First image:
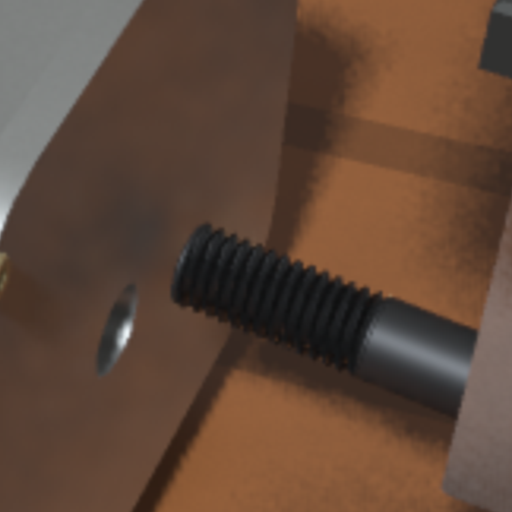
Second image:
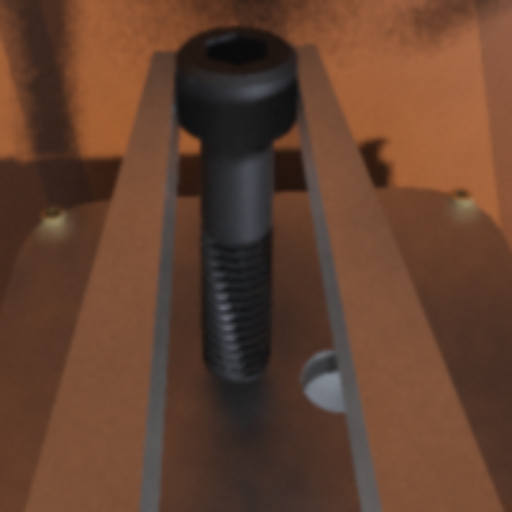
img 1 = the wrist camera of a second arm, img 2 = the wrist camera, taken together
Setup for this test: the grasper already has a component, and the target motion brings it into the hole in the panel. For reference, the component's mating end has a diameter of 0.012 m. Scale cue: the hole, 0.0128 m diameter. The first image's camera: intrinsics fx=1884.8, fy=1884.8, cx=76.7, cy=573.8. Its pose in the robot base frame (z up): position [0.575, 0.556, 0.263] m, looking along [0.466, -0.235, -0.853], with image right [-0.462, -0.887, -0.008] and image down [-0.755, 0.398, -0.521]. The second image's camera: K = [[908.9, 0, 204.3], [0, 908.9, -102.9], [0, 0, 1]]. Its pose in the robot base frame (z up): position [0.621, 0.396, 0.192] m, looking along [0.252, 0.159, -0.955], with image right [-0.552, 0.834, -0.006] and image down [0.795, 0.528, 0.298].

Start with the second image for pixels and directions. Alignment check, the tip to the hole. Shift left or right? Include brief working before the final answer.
Tip at (236, 356), hole at (339, 380)
Gap along the axis ≈ 2.8 mm
Pushed straight in, it lands at (237, 369)
Its miss has a component of 101.9 px left
Scale that way ≈ 5.96 px/mm
Offset = 101.9 / 5.96 = 17.1 mm
Final answer: Right
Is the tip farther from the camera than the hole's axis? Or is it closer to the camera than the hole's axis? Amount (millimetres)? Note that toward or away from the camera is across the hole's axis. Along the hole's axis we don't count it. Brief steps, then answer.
The second image: tip at (236, 356), hole at (339, 380)
The first image: tip at (188, 262), hole at (116, 330)
Let g be the gap along the axis, d the offset away from the second image's camera, and s the offset to the right in the second image
s ≈ -17.1 mm
In the second image it looks 2.8 mm out along the axis: 0.7 g + 0.71 d + 0.05 s = 2.8
In the first image it looks 6.0 mm out along the axis: 0.97 g + 0.2 d - 0.16 s = 6.0
Solving: g = 2.9 mm, d = 2.3 mm
Final answer: 2.3 mm farther
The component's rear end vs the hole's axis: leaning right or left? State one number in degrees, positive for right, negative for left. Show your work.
Tip at (236, 356)
50 mm back along its center line: (236, 93)
If it were straight, that would be at (220, 93)
The difference has a component of 15.9 px right
At about 6.53 px/mm, that's 15.9 / 6.53 = 2.4 mm
Its rear end leans asin(2.4 / 50) = 3° that way, so its tip points left
Final answer: 3
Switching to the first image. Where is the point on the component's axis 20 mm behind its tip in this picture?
(323, 317)
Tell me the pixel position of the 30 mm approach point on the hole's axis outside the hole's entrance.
(332, 410)
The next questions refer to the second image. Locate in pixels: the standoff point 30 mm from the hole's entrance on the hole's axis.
(336, 227)
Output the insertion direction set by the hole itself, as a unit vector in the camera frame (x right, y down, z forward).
[0.06, 0.95, 0.30]
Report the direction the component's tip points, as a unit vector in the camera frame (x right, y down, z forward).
[0.01, 0.95, 0.30]
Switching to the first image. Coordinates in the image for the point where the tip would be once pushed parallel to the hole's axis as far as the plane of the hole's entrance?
(169, 255)
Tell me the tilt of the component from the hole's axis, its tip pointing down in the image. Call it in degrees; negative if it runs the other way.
-2
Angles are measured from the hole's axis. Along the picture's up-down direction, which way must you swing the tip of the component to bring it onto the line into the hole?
Downward
